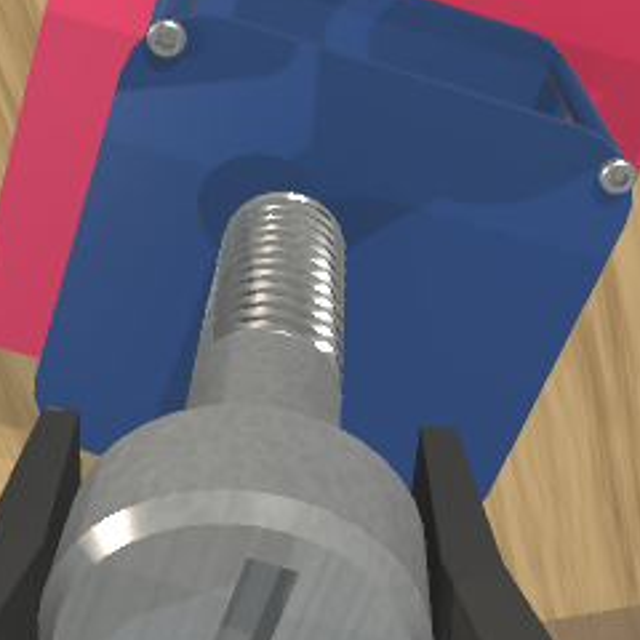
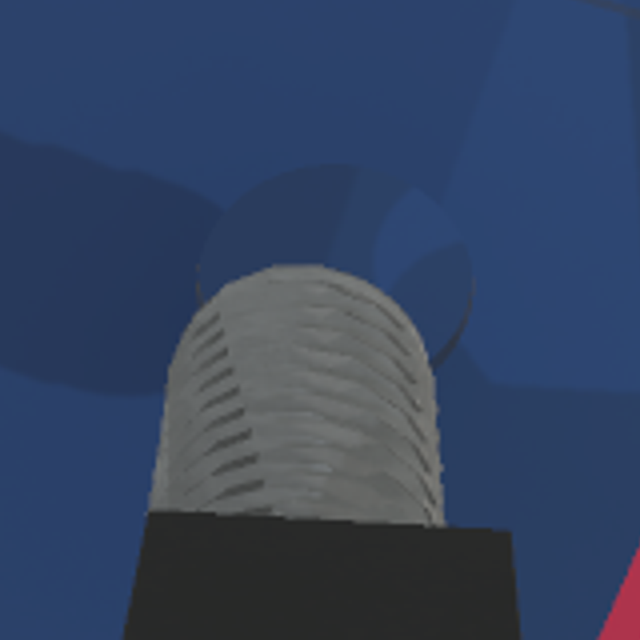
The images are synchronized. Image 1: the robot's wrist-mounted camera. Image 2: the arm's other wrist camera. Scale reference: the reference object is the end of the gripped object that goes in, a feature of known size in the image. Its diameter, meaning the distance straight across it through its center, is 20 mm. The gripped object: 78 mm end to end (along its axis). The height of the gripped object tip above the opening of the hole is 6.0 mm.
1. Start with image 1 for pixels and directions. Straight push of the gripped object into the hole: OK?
Not yet. Shift the gripped object 4 mm left and 2 mm closer to the camera. Then guide it straight in.
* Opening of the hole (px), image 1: (259, 210)
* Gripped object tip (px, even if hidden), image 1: (284, 242)
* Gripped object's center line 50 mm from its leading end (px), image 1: (257, 456)
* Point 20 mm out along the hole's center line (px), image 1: (252, 277)
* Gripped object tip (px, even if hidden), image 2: (301, 377)
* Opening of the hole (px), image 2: (335, 288)
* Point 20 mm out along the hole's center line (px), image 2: (329, 430)
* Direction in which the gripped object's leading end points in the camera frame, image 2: [-0.05, -0.35, 0.94]
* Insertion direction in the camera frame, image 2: [-0.03, -0.38, 0.92]
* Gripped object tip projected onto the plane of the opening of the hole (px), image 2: (303, 337)
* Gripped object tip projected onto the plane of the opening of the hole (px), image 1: (285, 223)
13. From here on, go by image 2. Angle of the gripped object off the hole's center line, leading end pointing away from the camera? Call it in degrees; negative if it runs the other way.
+2
